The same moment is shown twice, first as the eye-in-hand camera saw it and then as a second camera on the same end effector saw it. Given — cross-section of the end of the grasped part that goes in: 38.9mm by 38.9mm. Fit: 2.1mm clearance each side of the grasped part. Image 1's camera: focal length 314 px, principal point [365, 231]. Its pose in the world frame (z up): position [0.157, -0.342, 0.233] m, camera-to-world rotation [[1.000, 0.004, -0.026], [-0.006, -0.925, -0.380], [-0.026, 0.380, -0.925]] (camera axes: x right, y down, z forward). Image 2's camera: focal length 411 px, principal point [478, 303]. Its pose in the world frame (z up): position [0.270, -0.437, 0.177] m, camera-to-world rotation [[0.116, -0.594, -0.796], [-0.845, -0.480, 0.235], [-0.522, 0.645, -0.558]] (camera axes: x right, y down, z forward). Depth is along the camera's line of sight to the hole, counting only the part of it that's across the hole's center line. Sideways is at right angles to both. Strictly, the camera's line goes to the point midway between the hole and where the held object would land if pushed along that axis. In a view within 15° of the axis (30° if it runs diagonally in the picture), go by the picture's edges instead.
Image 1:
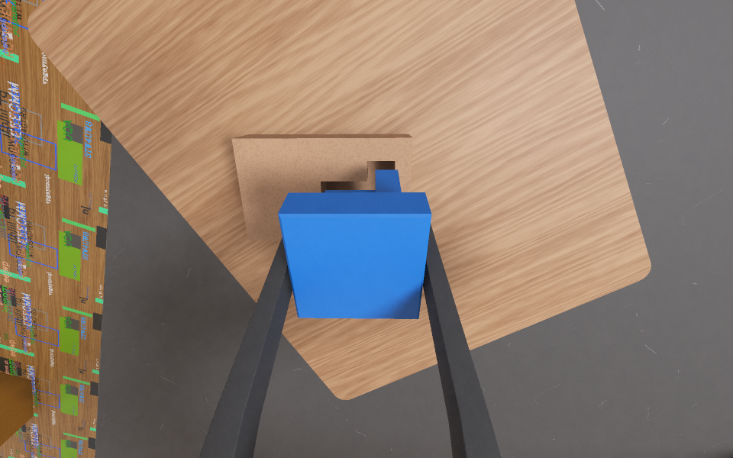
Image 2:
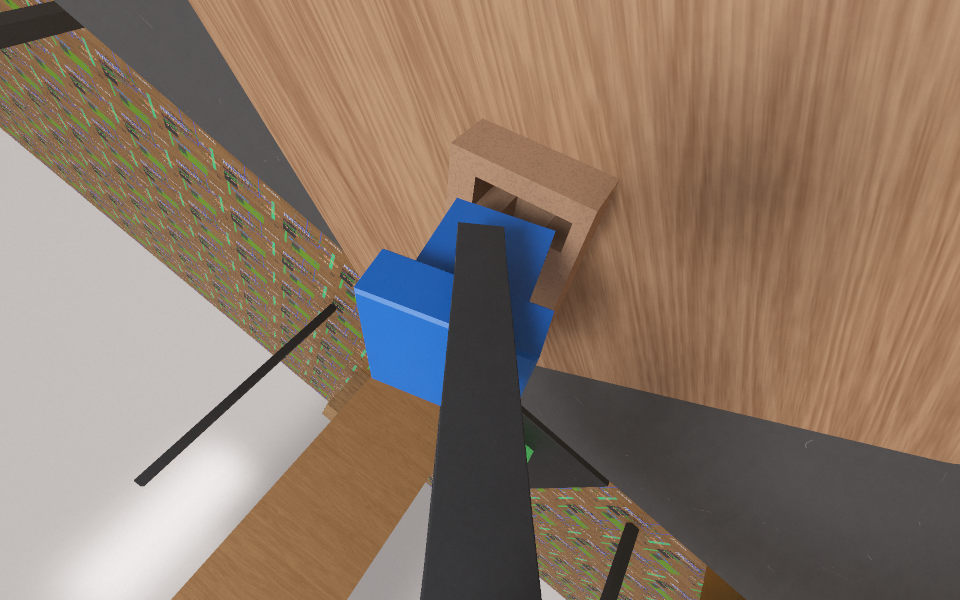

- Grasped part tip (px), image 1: [361, 202]
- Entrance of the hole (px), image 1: [357, 197]
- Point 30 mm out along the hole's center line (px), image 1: [354, 214]
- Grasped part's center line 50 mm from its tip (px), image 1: [357, 258]
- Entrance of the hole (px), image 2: [512, 239]
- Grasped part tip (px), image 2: [497, 250]
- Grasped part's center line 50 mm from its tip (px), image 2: [449, 347]
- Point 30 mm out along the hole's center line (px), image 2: [475, 282]
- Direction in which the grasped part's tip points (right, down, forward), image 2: [0.35, -0.73, 0.60]
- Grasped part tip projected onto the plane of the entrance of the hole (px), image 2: [511, 234]
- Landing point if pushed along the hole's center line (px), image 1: [362, 196]
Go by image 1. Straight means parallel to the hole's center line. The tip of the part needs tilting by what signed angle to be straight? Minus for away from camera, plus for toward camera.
-11.1°
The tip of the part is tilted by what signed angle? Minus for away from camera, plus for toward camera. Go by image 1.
+11.1°
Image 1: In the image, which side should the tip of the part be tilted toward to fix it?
Right
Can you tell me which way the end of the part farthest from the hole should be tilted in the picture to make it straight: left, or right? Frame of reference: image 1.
Left
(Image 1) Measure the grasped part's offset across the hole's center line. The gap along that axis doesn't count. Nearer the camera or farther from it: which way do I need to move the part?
Farther from it.
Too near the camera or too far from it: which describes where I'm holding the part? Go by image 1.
Too near the camera.
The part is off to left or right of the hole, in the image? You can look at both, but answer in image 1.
Right
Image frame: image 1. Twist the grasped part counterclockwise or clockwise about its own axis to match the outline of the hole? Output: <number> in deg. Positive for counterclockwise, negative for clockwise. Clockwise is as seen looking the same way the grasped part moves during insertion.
0.0
